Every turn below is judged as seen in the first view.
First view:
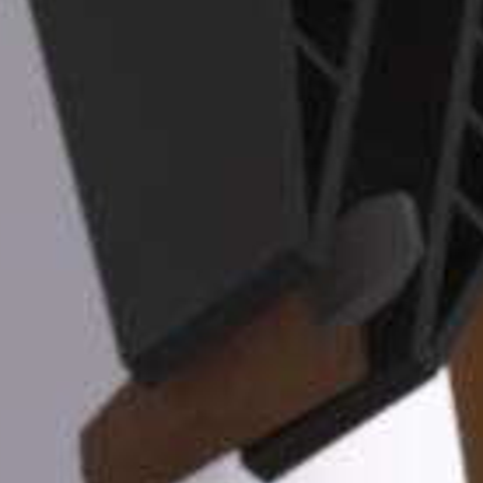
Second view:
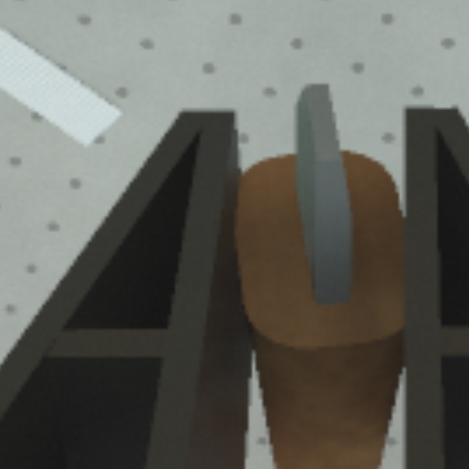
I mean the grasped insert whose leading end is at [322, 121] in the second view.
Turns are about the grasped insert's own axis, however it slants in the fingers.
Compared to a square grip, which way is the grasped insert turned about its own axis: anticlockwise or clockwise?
Anticlockwise

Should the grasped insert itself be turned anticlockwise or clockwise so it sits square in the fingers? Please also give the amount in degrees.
Clockwise, 9°
